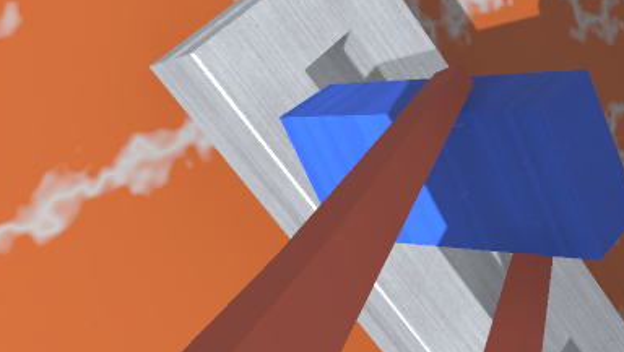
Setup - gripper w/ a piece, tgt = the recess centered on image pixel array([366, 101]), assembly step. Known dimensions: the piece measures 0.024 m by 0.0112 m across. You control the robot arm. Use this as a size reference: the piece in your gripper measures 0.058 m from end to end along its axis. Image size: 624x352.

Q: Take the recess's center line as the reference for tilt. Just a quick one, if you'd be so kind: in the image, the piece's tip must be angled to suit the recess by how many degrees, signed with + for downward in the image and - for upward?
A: +6°
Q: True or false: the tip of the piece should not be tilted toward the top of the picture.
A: True
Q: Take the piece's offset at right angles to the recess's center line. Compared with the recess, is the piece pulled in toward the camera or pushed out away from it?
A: Pulled in
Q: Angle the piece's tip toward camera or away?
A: away
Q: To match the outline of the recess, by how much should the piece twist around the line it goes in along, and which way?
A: Anticlockwise, 9°.
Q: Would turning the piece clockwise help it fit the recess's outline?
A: No.
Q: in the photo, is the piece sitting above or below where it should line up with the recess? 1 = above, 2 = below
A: 2
